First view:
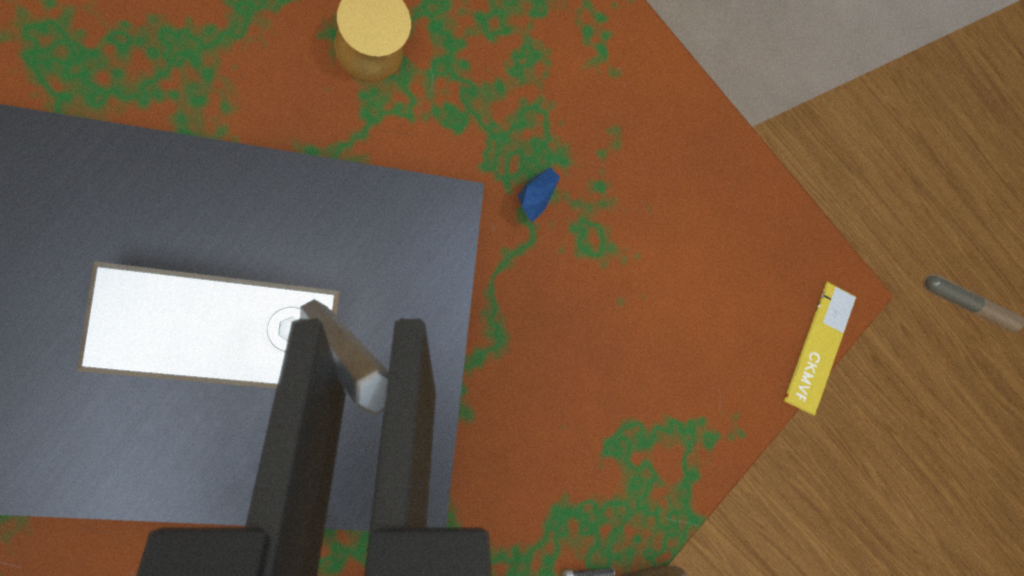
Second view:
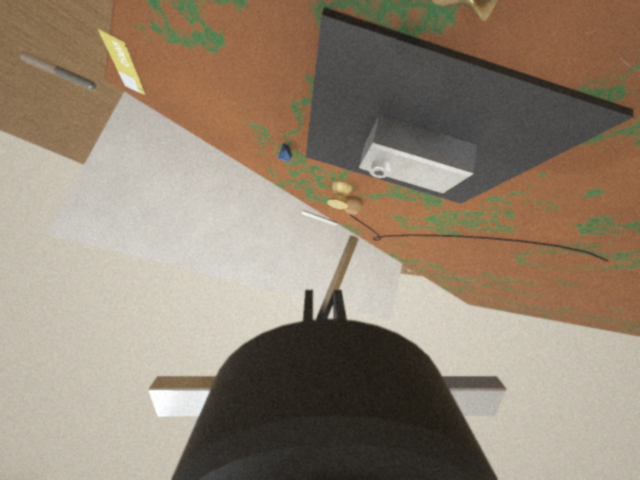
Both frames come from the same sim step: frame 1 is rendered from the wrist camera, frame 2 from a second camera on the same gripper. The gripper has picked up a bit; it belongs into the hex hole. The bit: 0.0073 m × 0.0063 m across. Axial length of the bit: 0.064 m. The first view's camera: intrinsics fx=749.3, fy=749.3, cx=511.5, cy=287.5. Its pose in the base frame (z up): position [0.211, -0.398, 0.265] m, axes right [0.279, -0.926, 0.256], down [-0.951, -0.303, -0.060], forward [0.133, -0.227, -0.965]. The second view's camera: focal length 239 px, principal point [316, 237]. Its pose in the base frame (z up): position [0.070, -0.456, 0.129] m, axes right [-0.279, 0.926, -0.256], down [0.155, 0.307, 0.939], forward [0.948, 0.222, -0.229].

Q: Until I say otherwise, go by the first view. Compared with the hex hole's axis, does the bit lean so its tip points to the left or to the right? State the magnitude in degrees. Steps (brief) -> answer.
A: Tip at [313, 313]
50 mm back along its center line: [358, 370]
If it were straight, that would be at [313, 305]
The difference has a component of 46.3 px to the right
At about 6.06 px/mm, that's 46.3 / 6.06 = 7.6 mm
Its back end leans asin(7.6 / 50) = 9° that way, so its tip points to the left
Answer: Left, 9°
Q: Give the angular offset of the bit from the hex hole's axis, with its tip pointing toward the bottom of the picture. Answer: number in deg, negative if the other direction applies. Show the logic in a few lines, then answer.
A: Tip at [313, 313]
50 mm back along its center line: [358, 370]
If it were straight, that would be at [313, 305]
The difference has a component of 64.7 px toward the bottom of the picture
At about 5.92 px/mm, that's 64.7 / 5.92 = 10.9 mm
Its back end leans asin(10.9 / 50) = 13° that way, so its tip points toward the top of the picture
Answer: -13
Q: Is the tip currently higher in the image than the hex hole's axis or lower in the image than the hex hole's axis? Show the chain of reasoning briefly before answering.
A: Tip at [313, 313], hex hole at [290, 329]
Gap along the axis ≈ 49.6 mm
Pushed straight in, it lands at [313, 318]
Its miss has a component of 11.6 px toward the top of the picture
Scale that way ≈ 3.4 px/mm
Offset = 11.6 / 3.4 = 3.4 mm
Answer: Higher
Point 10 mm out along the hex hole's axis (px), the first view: [289, 329]
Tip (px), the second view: [354, 237]
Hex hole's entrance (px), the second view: [378, 173]
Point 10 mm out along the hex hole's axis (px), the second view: [376, 185]
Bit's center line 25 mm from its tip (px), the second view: [341, 270]
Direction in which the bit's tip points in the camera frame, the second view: [0.39, -0.82, 0.42]
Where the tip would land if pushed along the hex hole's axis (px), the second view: [369, 173]
